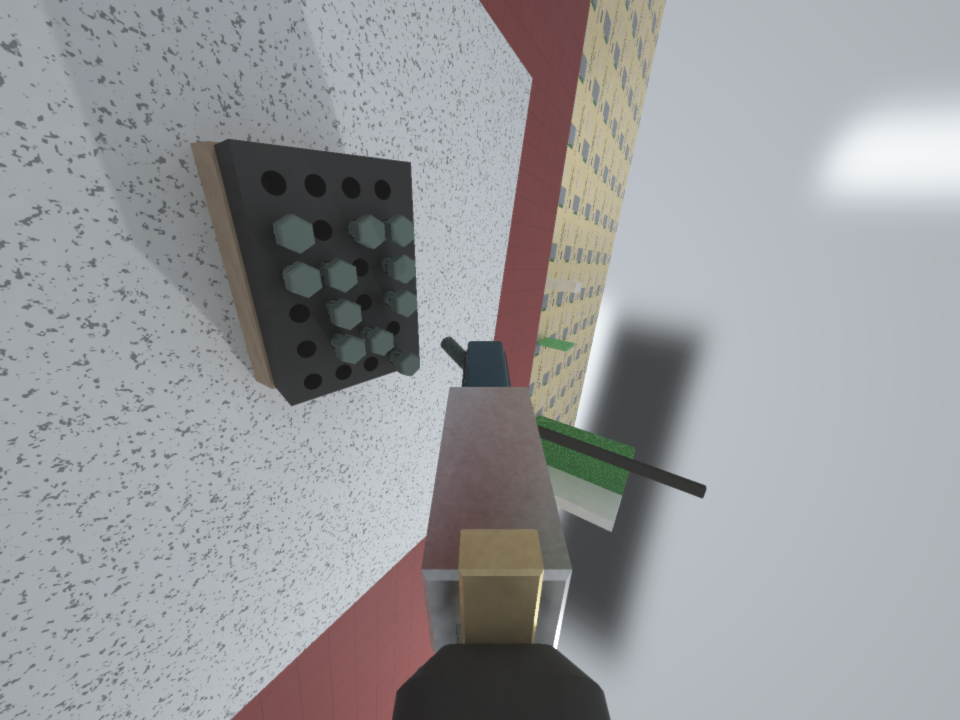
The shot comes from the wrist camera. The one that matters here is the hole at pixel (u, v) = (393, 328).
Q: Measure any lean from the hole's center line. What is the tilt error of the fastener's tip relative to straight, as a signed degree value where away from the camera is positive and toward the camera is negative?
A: -6°

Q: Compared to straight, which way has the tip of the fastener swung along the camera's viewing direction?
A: Toward the camera

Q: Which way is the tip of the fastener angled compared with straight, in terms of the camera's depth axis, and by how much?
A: Toward the camera, 6°

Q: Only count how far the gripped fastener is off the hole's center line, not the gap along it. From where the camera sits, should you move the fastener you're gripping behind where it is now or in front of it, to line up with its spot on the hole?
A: In front

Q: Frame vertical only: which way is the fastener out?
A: Toward the top

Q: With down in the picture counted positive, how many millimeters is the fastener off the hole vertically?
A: -5.6 mm

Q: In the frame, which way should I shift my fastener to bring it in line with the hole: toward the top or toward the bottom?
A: bottom

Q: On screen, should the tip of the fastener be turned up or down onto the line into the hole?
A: down

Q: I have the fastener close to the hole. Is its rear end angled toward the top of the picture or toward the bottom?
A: Bottom
